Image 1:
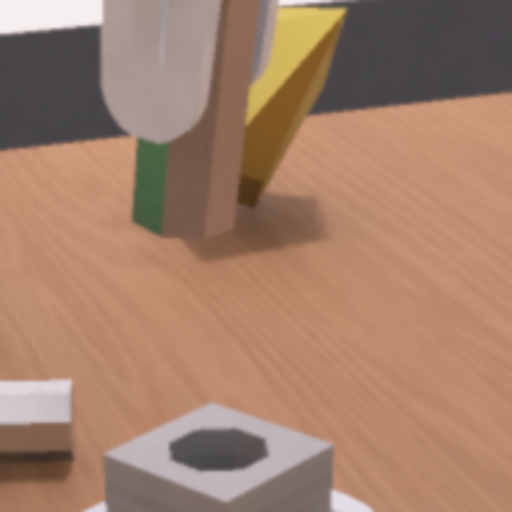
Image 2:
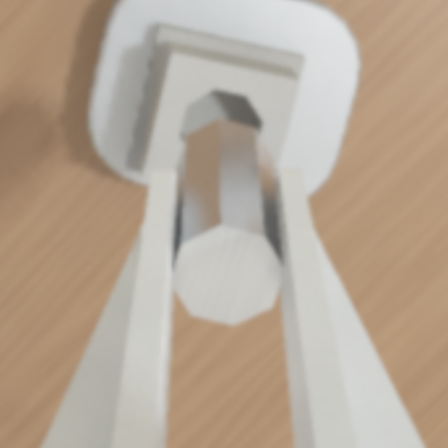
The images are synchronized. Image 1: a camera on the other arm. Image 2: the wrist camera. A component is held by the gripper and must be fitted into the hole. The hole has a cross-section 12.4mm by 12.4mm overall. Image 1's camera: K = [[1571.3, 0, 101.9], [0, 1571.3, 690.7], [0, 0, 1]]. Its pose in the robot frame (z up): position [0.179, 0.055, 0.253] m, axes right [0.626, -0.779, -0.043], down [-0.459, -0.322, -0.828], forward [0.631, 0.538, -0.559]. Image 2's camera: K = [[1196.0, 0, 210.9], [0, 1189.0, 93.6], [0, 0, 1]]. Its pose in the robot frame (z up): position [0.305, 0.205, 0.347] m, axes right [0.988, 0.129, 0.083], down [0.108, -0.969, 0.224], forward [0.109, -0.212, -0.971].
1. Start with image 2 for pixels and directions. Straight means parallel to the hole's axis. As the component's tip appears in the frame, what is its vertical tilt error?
Tip tilted up

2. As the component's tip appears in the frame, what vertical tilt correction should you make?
Tip tilted down

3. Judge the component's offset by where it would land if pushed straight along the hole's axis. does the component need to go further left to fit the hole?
no

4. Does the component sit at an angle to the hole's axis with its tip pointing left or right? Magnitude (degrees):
Right, 5°

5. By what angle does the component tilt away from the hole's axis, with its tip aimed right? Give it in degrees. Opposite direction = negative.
5

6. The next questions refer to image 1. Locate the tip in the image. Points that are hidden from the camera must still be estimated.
x=182, y=215

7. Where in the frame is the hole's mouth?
x=218, y=449

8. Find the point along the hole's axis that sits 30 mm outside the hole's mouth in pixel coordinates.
x=217, y=212

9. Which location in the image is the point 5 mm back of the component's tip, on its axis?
x=186, y=174

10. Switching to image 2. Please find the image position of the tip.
x=224, y=162

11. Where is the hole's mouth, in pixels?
x=221, y=129

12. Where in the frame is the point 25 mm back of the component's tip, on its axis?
x=226, y=258

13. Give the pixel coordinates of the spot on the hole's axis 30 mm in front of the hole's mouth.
x=241, y=186

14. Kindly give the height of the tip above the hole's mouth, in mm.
30.0 mm

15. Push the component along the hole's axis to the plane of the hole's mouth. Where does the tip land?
x=206, y=108

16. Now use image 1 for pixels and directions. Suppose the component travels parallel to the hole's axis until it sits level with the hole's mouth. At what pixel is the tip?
x=186, y=451
